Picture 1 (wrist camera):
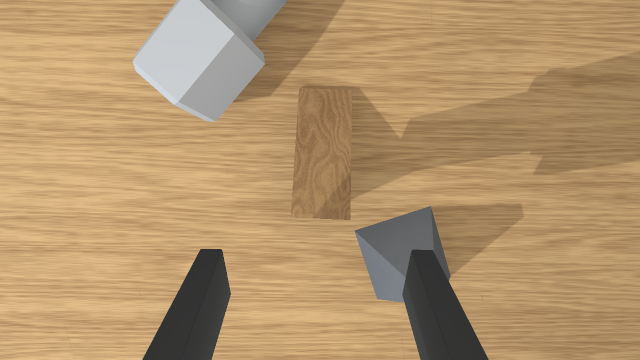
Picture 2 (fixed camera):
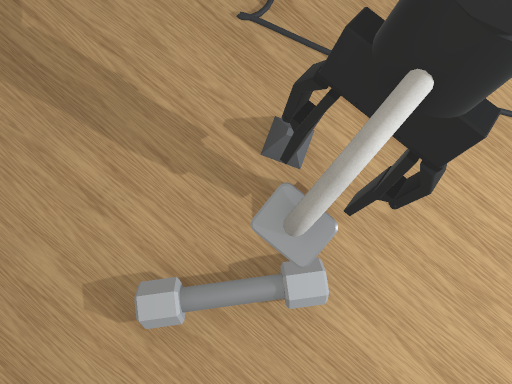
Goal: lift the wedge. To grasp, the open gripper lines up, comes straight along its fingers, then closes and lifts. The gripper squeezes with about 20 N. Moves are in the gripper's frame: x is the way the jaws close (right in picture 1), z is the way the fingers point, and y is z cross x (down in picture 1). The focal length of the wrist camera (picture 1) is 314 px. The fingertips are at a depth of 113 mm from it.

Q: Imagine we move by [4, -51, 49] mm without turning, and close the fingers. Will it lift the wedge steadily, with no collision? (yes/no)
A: no

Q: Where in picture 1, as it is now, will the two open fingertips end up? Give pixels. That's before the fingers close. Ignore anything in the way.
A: [249, 94] and [406, 95]
